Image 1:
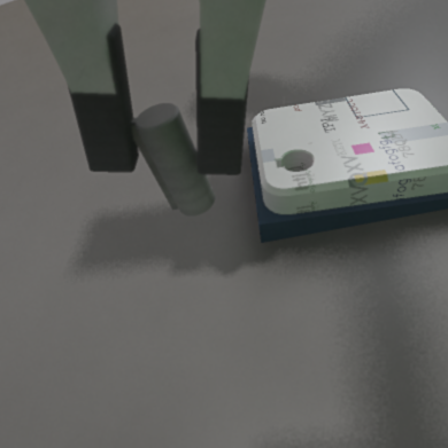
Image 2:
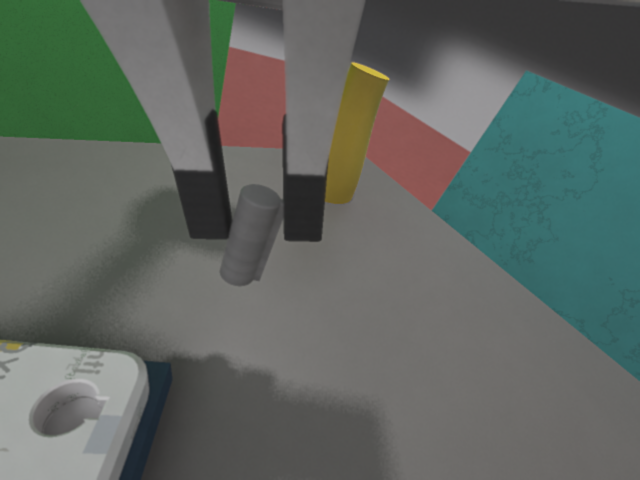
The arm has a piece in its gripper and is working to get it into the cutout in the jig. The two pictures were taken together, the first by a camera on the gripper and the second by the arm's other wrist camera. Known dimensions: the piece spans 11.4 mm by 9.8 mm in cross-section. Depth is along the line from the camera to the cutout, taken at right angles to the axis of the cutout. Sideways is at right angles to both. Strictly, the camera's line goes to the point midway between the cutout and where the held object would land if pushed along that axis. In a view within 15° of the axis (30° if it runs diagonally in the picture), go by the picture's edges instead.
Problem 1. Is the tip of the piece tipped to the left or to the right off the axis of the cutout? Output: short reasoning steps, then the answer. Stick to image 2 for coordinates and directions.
Tip at (237, 274)
20 mm back along its center line: (254, 219)
If it were straight, that would be at (245, 217)
The difference has a component of 7.8 px to the right
At about 4.0 px/mm, that's 7.8 / 4.0 = 2.0 mm
Its rear end leans asin(2.0 / 20) = 6° that way, so its tip points to the left
Answer: left
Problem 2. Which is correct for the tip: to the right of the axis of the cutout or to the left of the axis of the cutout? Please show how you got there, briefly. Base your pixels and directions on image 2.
Tip at (237, 274), cutout at (66, 406)
Gap along the axis ≈ 16.4 mm
Pushed straight in, it lands at (231, 310)
Its miss has a component of 166.2 px to the right
Scale that way ≈ 4.24 px/mm
Offset = 166.2 / 4.24 = 39.2 mm
Answer: right
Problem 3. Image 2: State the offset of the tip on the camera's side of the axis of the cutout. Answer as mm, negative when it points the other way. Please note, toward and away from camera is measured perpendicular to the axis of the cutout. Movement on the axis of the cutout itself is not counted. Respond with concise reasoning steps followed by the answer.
Image 2: tip at (237, 274), cutout at (66, 406)
Image 1: tip at (197, 202), cutout at (296, 160)
Let g be the gap along the axis, d the offset away from image 2's camera, and s the offset to the right in image 2
s ≈ 39.2 mm
In image 2 it looks 8.8 mm out along the axis: 0.49 g + 0.79 d - 0.36 s = 8.8
In image 1 it looks -9.5 mm out along the axis: 0.77 g - 0.56 d - 0.29 s = -9.5
Solving: g = 16.2 mm, d = 18.9 mm
Answer: -18.9
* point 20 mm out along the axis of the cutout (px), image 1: (294, 110)
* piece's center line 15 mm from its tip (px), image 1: (176, 159)
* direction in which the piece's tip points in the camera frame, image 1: [0.24, 0.73, 0.64]
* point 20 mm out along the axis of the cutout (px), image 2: (42, 357)
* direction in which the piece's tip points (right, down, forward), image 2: [-0.36, 0.74, 0.57]
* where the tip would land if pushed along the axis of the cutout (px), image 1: (210, 242)
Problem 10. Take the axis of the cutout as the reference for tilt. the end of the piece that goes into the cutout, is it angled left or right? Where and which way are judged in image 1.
right
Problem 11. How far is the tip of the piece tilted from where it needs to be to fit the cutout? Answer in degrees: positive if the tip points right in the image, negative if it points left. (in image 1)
+6°
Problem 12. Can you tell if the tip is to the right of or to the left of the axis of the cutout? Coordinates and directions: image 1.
left
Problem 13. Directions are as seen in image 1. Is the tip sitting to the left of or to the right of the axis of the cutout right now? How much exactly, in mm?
left, 31.1 mm
